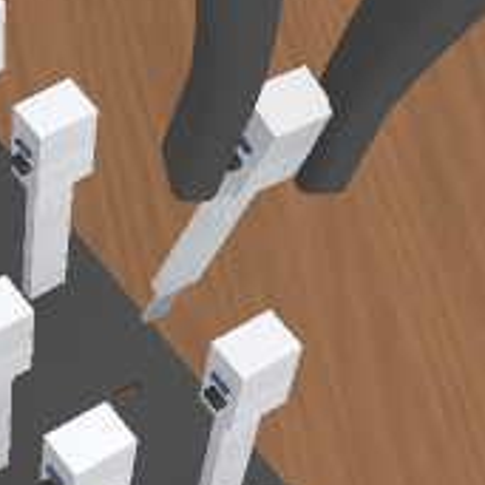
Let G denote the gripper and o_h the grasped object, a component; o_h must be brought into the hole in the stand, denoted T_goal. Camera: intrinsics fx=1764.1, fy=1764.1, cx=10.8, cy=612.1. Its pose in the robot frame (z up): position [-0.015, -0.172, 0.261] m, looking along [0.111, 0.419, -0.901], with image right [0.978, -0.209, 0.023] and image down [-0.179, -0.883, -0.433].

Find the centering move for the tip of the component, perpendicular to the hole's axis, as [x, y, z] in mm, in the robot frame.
[-1.0, 3.4, 0.0]
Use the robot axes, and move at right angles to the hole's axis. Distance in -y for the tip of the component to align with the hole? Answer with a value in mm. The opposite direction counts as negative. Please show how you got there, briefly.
Move right ≈ -2.2 mm, along [0.93, -0.36, 0.00]
Move away from the camera ≈ 2.8 mm, along [0.36, 0.93, 0.00]
y: -2.2 × -0.36 + 2.8 × 0.93 = 3.4 mm
Answer: -3.4
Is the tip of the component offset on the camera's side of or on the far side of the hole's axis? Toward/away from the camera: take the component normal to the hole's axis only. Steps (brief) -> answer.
Bottom at (152, 316), hole at (127, 389)
Gap along the axis ≈ 25.6 mm
Pushed straight in, it lands at (138, 405)
Its miss has a component of 14.1 px towards the camera
Scale that way ≈ 5.03 px/mm
Offset = 14.1 / 5.03 = 2.8 mm
Answer: Camera's side
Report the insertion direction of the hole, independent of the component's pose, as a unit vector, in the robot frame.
[0.00, 0.00, -1.00]
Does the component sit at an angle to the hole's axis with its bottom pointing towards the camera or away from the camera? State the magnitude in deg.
Away, 3 deg
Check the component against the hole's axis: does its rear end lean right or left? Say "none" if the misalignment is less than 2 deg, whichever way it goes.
Right
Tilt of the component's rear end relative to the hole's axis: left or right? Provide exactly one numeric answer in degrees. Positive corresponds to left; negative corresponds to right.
-13
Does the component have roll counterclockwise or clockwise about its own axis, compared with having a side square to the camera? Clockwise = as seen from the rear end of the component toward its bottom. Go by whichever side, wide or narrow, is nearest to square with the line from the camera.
Clockwise
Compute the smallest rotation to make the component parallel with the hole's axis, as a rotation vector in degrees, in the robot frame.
[-7, -12, 0]
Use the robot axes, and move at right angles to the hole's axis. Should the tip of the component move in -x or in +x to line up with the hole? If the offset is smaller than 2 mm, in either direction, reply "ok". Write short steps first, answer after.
Move right ≈ -2.2 mm, along [0.93, -0.36, 0.00]
Move away from the camera ≈ 2.8 mm, along [0.36, 0.93, 0.00]
x: -2.2 × 0.93 + 2.8 × 0.36 = -1.0 mm
Answer: ok
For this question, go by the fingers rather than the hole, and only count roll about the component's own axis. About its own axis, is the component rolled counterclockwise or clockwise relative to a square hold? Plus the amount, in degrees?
Can't tell exactly from this view: somewhere between 17 deg counterclockwise and 49 deg counterclockwise. A closer look or another angle would help.
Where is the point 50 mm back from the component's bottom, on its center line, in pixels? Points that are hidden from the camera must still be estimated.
(276, 123)
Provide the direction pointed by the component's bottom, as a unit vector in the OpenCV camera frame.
[-0.25, 0.34, 0.91]
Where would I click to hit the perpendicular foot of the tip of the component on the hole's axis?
(141, 299)
